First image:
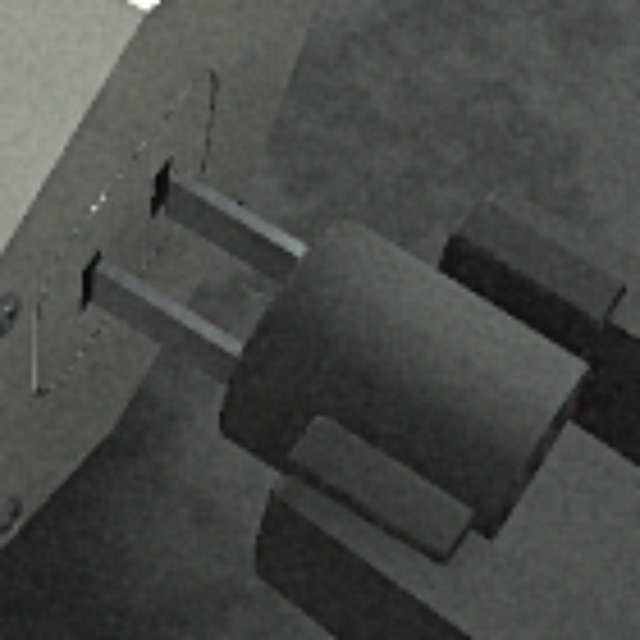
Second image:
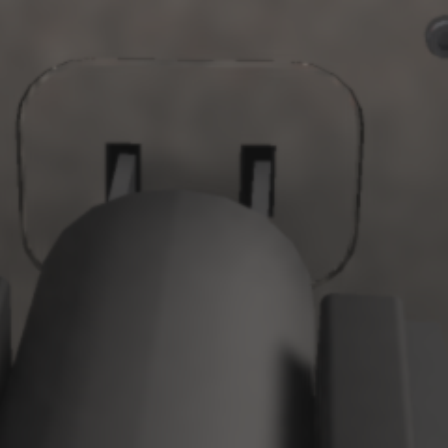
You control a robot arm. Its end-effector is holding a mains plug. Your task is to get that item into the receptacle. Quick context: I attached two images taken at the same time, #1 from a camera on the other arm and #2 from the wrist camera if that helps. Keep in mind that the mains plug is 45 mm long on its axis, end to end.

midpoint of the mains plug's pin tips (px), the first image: (132, 233)
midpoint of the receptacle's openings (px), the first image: (126, 234)
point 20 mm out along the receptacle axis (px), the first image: (304, 335)
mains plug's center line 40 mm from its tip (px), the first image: (485, 454)
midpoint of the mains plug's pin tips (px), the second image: (194, 183)
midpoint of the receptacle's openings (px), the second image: (190, 180)
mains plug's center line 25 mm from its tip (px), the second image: (166, 384)
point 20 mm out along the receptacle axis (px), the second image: (178, 332)
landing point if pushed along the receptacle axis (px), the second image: (194, 181)
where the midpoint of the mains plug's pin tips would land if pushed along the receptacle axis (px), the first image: (128, 231)
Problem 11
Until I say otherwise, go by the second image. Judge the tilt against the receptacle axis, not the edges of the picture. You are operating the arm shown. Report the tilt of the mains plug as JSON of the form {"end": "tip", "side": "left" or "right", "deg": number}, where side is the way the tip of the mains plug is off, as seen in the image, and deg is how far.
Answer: {"end": "tip", "side": "right", "deg": 2}
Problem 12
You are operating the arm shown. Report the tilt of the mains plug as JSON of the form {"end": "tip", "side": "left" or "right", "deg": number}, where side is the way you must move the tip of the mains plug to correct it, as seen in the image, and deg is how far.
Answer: {"end": "tip", "side": "left", "deg": 2}
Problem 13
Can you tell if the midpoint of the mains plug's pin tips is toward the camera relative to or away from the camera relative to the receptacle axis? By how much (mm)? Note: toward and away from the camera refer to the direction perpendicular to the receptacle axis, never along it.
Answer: 0.0 mm
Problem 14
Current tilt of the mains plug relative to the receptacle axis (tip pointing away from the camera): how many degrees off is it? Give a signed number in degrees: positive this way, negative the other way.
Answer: 0
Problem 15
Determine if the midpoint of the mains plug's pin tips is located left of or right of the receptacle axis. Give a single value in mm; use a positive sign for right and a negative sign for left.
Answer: 0.4
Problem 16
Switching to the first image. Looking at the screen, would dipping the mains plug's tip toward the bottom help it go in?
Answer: Yes
